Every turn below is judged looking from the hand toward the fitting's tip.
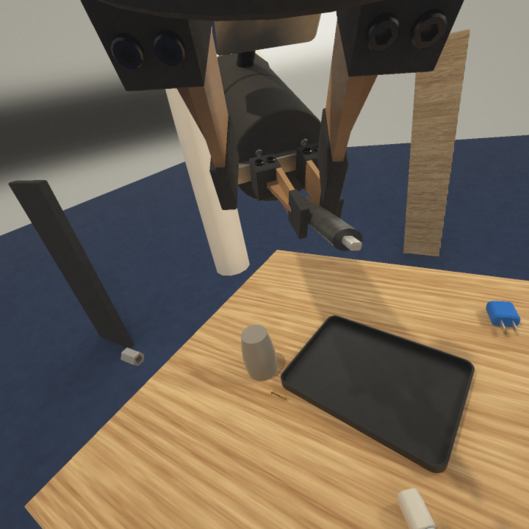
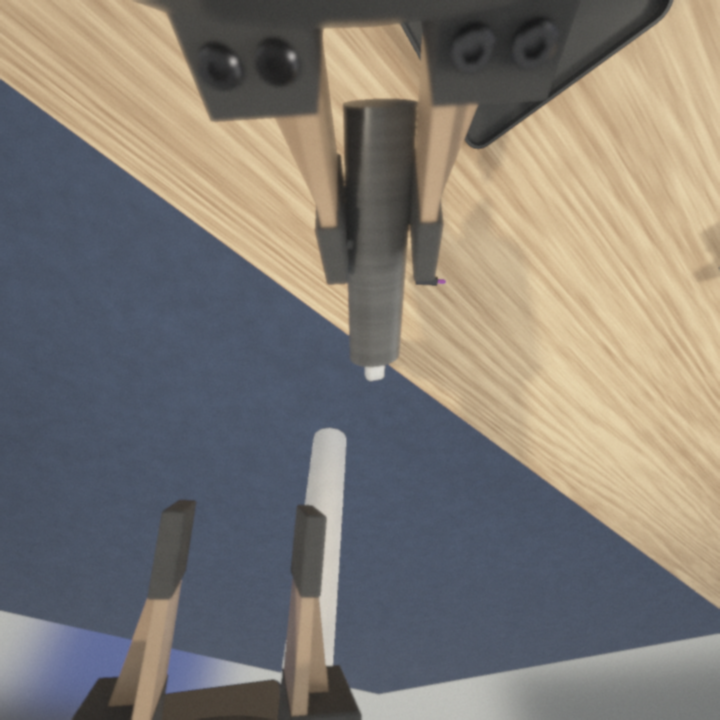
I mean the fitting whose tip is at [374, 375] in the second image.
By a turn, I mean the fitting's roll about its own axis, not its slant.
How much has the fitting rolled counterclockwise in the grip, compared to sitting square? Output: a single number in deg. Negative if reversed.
16.0
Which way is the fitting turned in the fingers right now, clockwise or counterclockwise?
Counterclockwise
